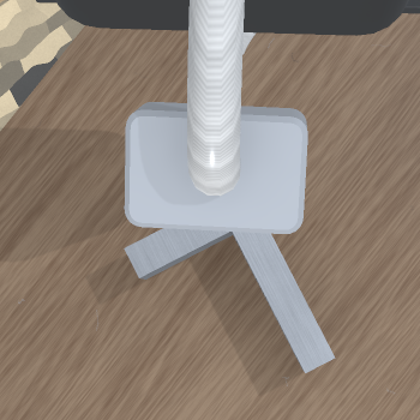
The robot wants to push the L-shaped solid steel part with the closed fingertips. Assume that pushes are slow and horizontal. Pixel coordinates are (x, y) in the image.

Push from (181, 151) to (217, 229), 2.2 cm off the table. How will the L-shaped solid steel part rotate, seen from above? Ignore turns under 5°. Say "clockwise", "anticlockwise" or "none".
none
